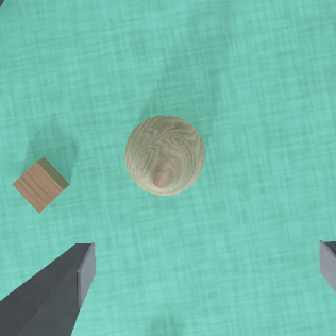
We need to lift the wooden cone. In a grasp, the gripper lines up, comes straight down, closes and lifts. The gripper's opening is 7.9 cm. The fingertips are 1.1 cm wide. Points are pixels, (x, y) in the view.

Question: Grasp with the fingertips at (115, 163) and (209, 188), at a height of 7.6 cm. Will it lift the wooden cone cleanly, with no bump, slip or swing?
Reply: Yes
